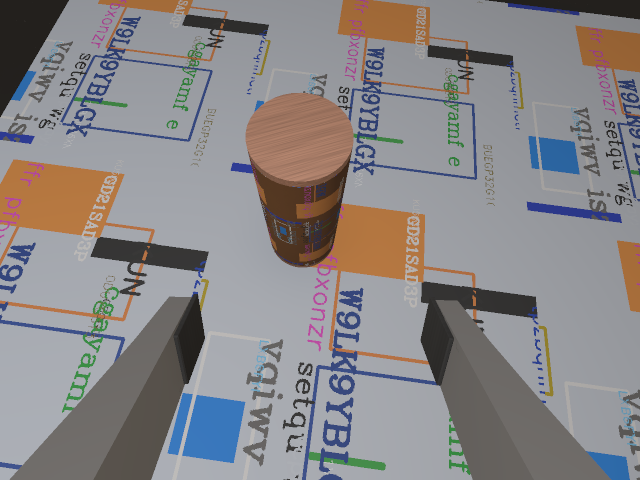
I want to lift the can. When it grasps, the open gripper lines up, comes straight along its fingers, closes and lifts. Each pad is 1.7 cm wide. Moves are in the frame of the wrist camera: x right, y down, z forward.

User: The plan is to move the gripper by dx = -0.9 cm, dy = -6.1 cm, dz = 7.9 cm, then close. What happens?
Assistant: It's held firmly, and lifts cleanly.

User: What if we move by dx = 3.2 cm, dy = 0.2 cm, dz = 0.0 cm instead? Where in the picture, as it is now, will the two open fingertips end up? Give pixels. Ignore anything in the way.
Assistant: (311, 322) and (532, 324)

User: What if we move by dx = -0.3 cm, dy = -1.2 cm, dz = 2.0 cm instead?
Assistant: (211, 268) and (397, 271)
